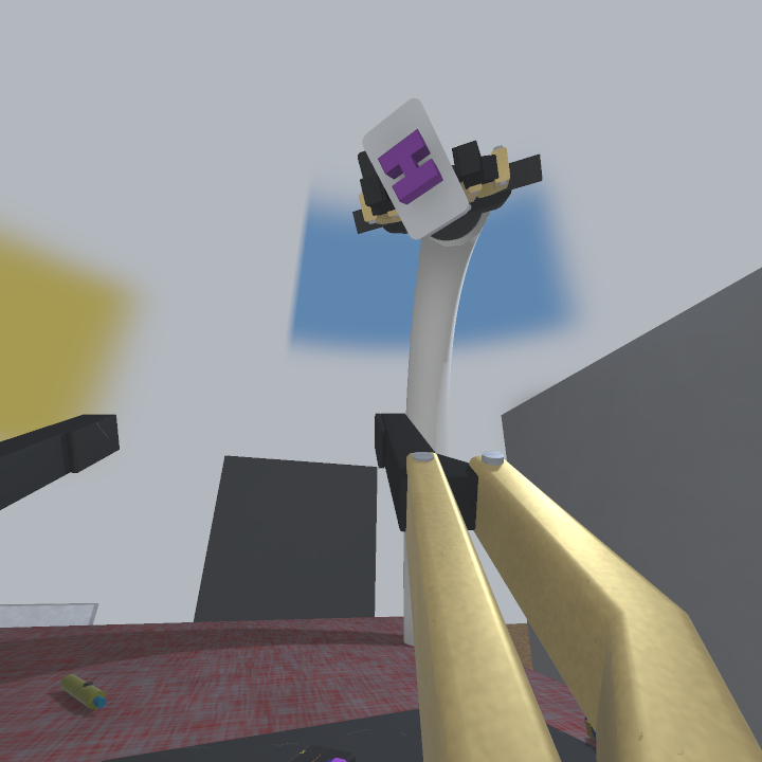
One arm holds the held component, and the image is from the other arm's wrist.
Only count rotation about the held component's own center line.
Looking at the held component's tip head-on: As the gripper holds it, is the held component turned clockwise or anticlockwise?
Anticlockwise
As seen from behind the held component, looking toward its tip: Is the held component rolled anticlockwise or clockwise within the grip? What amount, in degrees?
16° clockwise
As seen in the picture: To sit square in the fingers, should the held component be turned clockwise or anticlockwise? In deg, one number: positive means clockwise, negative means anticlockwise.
+16
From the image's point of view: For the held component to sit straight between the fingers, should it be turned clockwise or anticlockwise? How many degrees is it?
16° clockwise
